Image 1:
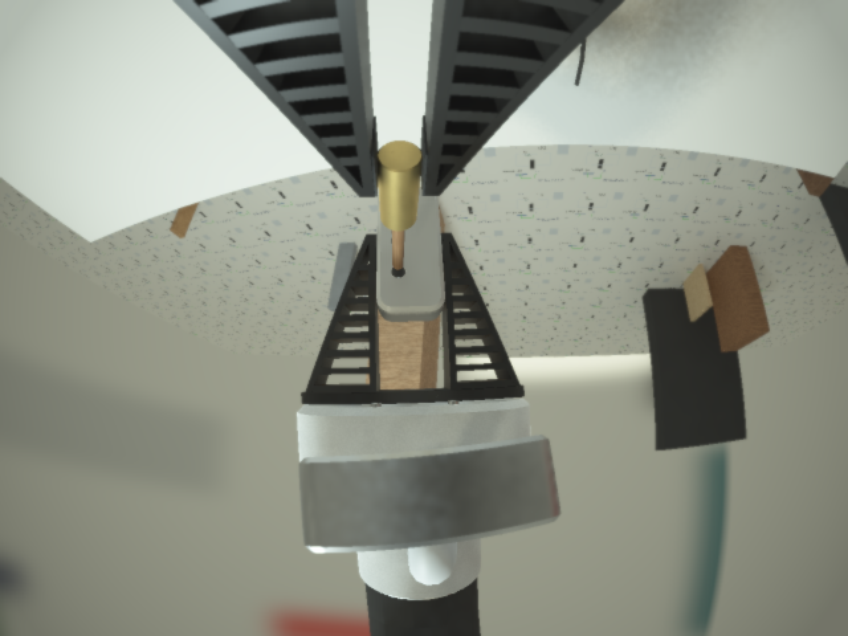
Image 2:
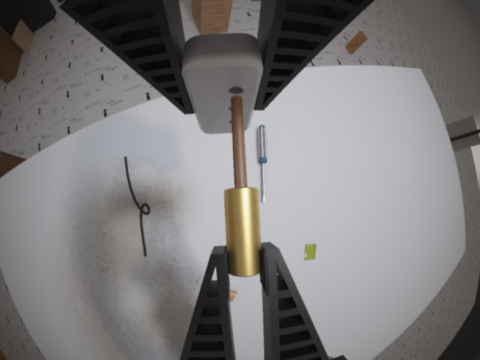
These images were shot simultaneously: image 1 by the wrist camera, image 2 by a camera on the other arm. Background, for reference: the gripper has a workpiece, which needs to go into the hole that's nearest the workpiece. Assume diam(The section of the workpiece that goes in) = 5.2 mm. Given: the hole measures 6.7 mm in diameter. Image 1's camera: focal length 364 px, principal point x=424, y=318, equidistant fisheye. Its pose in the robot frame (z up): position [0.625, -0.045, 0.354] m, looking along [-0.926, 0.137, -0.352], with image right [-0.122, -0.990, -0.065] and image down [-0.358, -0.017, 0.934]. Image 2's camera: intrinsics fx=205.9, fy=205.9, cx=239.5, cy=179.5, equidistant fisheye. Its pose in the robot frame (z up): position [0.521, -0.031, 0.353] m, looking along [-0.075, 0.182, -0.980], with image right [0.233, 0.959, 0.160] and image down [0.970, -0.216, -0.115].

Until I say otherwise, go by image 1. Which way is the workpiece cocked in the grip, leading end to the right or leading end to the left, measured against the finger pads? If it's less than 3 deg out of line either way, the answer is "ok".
ok

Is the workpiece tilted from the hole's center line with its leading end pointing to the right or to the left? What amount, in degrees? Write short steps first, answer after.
Leading end at x=397, y=264
50 mm back along its center line: x=398, y=200
If it were straight, that would be at x=395, y=201
The difference has a component of 2.9 px to the right
At about 2.88 px/mm, that's 2.9 / 2.88 = 1.0 mm
Its back end leans asin(1.0 / 50) = 1° that way, so its leading end points to the left
=> left, 1 deg
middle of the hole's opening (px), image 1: x=398, y=271
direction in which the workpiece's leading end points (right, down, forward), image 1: [-0.07, 0.31, 0.95]
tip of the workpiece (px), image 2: x=236, y=98
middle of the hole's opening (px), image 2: x=235, y=91
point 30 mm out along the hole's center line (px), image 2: x=240, y=155
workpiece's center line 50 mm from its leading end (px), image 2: x=242, y=213
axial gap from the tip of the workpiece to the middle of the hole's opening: 2.7 mm
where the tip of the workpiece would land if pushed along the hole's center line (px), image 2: x=236, y=93
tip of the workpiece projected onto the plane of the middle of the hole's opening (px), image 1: x=398, y=267

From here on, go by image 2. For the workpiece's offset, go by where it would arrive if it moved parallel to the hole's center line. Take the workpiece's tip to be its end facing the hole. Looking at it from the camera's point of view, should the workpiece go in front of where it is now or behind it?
front

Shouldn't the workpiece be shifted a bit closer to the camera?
Yes
